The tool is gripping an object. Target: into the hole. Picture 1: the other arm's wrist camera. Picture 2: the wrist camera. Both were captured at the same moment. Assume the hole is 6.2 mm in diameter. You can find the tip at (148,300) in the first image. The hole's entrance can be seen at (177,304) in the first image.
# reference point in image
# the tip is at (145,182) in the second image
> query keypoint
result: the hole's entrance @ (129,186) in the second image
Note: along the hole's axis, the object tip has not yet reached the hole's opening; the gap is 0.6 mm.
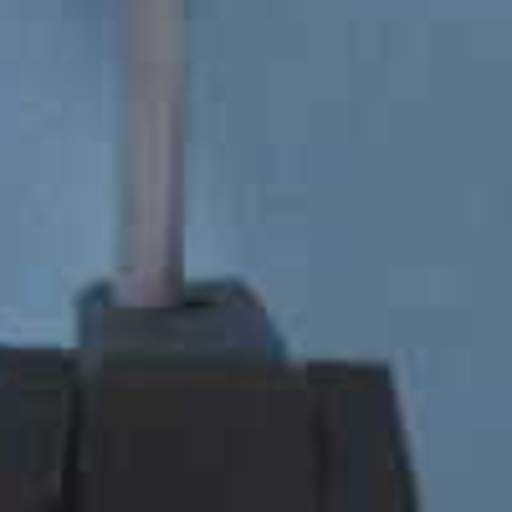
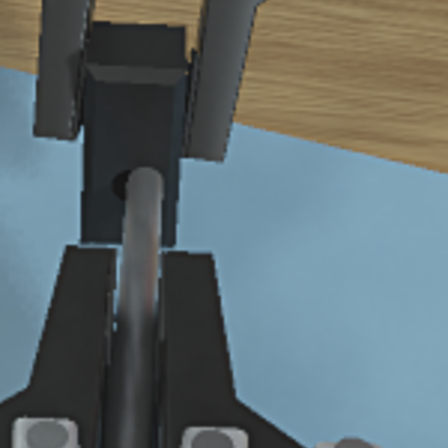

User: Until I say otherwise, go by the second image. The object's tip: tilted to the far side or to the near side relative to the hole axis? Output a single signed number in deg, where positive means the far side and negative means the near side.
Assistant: 0.5
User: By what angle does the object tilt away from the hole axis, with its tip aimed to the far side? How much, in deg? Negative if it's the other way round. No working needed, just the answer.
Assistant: 0.5
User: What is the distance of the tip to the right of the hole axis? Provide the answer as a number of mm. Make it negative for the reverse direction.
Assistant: 2.5
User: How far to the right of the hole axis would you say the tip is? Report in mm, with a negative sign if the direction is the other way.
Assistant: 2.5
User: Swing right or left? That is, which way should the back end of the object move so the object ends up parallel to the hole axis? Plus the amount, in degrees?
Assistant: Right, 0.7°
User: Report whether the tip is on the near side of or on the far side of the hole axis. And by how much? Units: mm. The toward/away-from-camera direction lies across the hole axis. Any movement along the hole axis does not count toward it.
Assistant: Near side, 1.4 mm
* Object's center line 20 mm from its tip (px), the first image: (154,53)
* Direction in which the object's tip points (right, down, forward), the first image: [-0.03, 1.00, 0.00]
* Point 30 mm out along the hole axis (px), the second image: (121,306)
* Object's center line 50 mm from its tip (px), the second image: (130,403)
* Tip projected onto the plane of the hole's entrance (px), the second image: (145,180)
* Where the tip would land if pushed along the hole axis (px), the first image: (148,307)
